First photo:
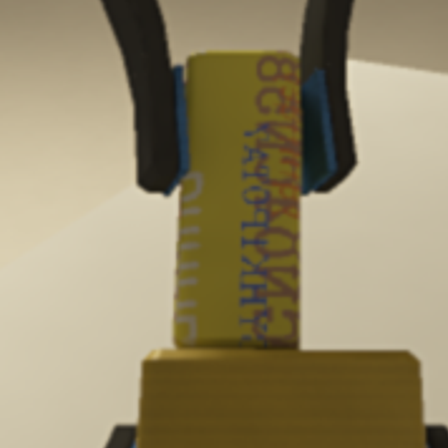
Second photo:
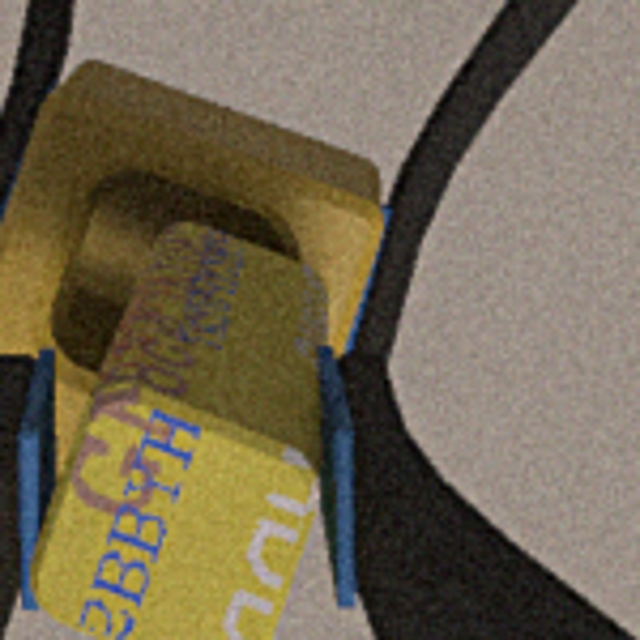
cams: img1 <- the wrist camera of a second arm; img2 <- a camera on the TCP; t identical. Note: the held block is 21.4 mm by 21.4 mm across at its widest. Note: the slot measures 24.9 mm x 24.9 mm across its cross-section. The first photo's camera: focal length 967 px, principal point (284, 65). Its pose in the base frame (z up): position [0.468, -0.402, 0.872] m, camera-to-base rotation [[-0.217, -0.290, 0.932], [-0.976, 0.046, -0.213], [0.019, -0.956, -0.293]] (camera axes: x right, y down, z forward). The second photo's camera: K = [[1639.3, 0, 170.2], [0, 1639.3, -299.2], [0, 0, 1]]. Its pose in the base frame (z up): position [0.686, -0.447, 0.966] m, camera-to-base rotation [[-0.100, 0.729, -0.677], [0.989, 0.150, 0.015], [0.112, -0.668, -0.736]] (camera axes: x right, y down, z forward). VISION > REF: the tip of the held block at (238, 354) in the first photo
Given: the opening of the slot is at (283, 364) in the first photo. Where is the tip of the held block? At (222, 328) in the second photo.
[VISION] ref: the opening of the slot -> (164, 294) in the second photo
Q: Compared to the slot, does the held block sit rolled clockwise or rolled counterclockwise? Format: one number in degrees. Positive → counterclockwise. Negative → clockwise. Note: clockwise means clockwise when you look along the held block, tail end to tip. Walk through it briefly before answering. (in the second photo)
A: Across its tip, its midline runs from (144, 297) to (301, 359)
Matched to the slot, that would run from (144, 298) to (301, 358)
So it's rolled about 1° clockwise
Answer: -1
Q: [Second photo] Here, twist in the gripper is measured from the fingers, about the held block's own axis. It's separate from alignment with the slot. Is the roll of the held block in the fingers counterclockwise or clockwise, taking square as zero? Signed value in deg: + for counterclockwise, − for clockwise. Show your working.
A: Across its tip, its midline runs from (144, 297) to (301, 359)
Square in the fingers, that would run from (140, 325) to (306, 330)
So it's rolled about 20° clockwise
Answer: -20
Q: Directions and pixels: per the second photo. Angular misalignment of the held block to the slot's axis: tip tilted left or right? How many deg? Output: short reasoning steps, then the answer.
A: Tip at (222, 328)
50 mm back along its center line: (175, 523)
If it were straight, that would be at (175, 523)
The difference has a component of 0.0 px left
At about 11.67 px/mm, that's 0.0 / 11.67 = 0.0 mm
Its tail end leans asin(0.0 / 50) = 0° that way
Answer: 0°
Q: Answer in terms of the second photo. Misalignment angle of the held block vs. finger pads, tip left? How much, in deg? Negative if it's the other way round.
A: -6
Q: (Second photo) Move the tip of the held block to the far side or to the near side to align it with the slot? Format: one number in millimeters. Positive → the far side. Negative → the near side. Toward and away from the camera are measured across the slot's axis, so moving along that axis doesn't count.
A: -0.9
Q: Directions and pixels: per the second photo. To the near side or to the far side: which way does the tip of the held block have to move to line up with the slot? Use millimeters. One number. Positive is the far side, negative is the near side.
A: -0.9
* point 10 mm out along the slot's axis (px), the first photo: (283, 304)
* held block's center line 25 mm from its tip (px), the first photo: (241, 212)
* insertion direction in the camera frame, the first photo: [0.00, 0.91, -0.42]
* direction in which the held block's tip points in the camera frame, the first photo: [0.00, 0.91, -0.42]
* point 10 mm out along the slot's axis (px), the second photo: (154, 323)
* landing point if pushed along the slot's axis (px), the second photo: (223, 323)
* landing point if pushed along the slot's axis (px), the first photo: (238, 364)
